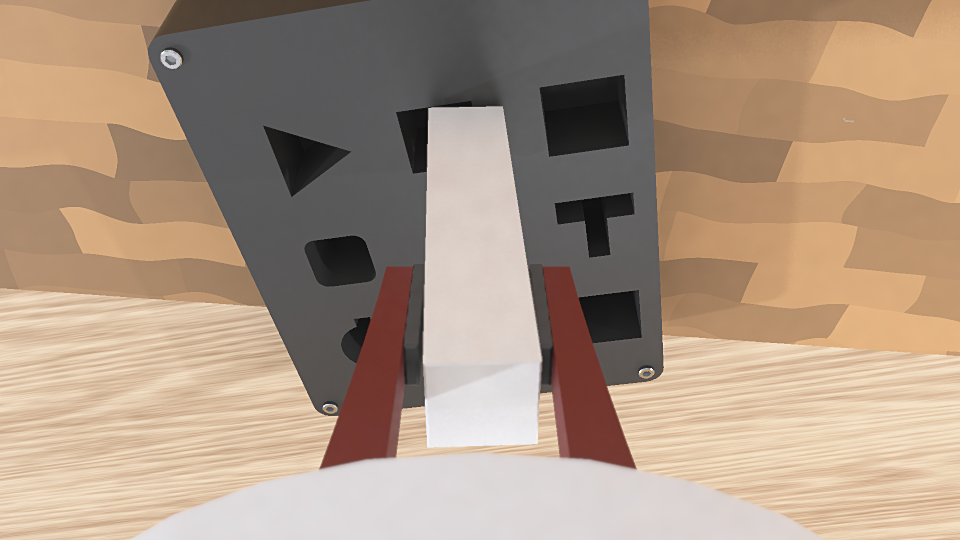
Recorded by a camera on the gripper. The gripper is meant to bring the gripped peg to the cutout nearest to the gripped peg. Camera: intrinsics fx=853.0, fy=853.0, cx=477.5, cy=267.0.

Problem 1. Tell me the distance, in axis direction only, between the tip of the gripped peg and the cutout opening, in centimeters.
0.27
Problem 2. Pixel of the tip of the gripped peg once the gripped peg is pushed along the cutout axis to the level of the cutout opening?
(466, 134)
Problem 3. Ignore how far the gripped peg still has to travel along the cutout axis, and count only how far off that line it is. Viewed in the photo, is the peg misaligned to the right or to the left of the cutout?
Right
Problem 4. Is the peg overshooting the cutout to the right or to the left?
right
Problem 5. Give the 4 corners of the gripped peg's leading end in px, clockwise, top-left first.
(428, 107), (502, 105), (501, 171), (431, 173)
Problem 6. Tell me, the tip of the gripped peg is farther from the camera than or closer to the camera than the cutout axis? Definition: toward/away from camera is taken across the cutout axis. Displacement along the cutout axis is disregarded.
Closer
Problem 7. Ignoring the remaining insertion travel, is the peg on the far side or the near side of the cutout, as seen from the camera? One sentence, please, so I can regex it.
It is on the near side.
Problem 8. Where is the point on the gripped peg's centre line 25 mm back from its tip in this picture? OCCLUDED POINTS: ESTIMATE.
(469, 191)
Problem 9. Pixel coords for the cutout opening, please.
(441, 138)
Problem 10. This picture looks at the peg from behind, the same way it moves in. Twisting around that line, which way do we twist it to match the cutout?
Counterclockwise.
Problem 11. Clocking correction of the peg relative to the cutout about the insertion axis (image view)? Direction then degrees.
CCW 9.8 deg
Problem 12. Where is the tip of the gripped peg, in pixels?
(466, 140)
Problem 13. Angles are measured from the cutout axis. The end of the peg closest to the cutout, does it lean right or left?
It leans left.
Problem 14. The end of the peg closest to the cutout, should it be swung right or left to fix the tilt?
It should be swung right.
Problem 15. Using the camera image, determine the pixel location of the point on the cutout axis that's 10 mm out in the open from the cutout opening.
(439, 162)
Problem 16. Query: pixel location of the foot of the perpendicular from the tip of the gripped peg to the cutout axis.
(440, 144)
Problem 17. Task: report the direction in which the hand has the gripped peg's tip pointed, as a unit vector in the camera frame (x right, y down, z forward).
[-0.04, -0.57, 0.82]
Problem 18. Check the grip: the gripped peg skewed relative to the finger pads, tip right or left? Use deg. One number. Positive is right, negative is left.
-2.2
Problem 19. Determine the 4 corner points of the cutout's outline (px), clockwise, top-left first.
(395, 112), (471, 100), (484, 163), (412, 173)
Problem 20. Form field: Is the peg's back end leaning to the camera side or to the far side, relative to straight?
The back end leans 7.5° to the camera side.
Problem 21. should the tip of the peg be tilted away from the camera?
no
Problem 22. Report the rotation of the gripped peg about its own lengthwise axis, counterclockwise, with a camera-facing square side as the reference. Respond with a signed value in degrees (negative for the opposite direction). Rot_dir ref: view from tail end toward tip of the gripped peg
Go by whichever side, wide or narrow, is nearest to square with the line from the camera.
-2.6
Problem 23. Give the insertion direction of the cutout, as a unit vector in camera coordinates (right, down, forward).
[0.00, -0.67, 0.74]
